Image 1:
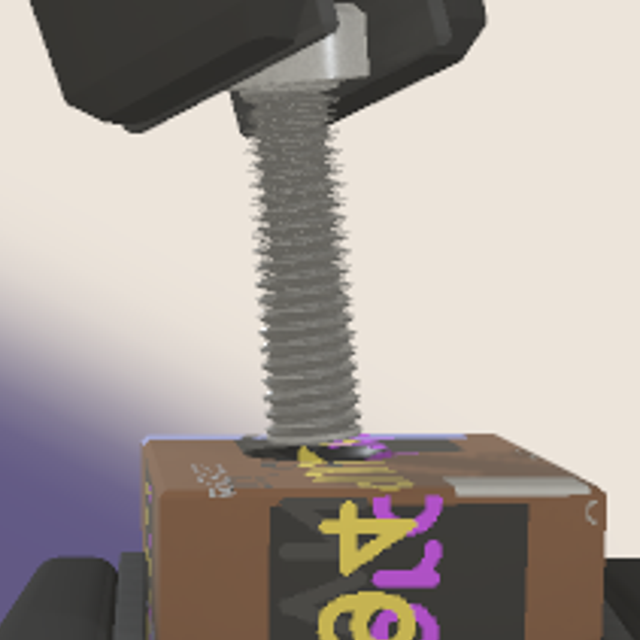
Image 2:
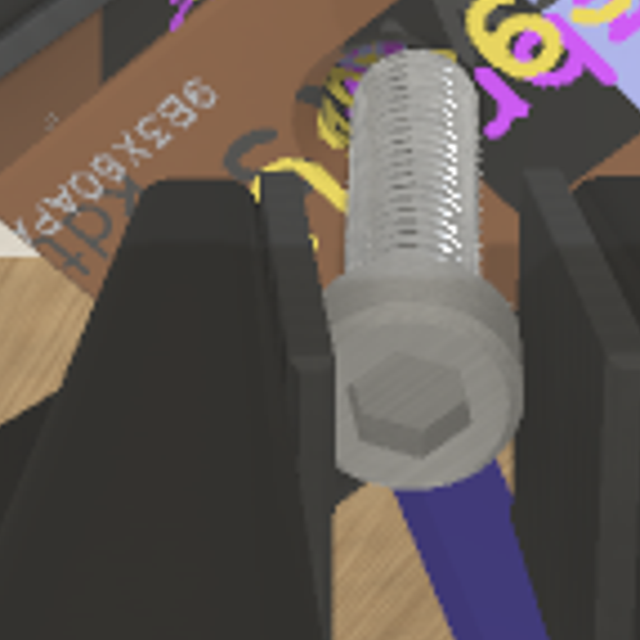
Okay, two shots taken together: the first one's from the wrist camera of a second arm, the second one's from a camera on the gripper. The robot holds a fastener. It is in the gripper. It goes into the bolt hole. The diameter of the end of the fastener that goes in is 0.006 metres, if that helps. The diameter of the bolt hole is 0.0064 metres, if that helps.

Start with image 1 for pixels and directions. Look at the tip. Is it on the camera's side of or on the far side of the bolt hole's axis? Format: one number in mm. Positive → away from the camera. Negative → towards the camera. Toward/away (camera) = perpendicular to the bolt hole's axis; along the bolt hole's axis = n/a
1.7
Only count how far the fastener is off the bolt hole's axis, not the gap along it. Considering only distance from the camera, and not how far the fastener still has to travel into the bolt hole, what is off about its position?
It is too far from the camera
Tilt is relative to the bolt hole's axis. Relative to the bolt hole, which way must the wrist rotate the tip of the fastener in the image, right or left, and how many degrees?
Left, 5 degrees
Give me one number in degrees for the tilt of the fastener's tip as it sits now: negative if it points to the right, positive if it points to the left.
-5°
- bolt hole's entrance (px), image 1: (319, 453)
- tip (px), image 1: (314, 437)
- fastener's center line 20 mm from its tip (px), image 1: (288, 93)
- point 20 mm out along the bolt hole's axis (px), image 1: (323, 104)
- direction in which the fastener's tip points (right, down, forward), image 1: [0.09, 0.96, 0.25]
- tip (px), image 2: (415, 102)
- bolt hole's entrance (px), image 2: (388, 116)
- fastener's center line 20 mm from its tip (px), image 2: (410, 343)
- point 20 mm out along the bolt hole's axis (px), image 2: (418, 374)
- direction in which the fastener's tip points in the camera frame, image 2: [0.06, -0.57, 0.82]
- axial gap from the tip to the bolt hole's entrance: 0.8 mm
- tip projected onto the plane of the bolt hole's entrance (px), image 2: (414, 93)
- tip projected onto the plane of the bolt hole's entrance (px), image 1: (314, 450)
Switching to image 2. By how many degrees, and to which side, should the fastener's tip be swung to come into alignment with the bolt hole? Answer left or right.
4 degrees, left
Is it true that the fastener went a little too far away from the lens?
No
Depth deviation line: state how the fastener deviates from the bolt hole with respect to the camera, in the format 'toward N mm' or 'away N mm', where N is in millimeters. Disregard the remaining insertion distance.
toward 1.1 mm
